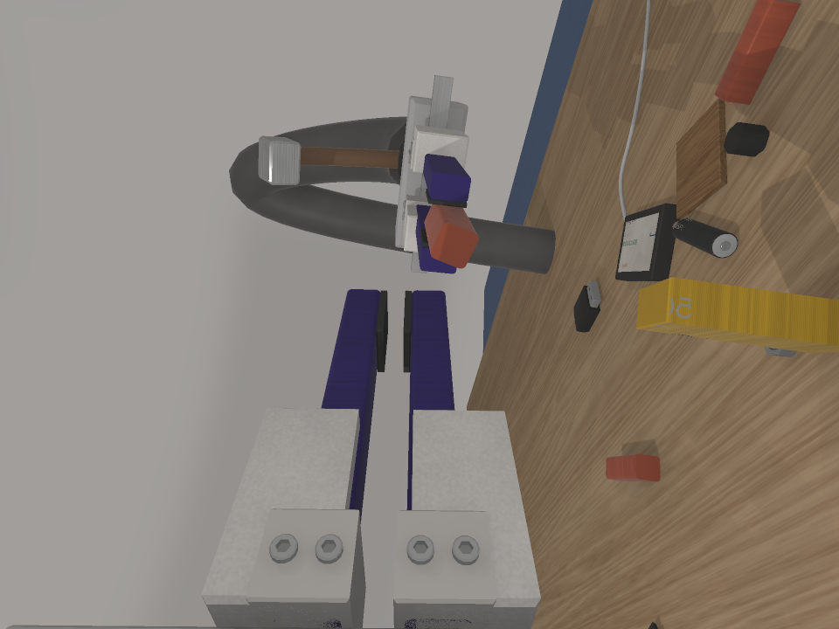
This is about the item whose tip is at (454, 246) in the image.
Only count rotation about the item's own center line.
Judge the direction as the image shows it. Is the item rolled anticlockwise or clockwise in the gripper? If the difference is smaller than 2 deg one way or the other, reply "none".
Clockwise
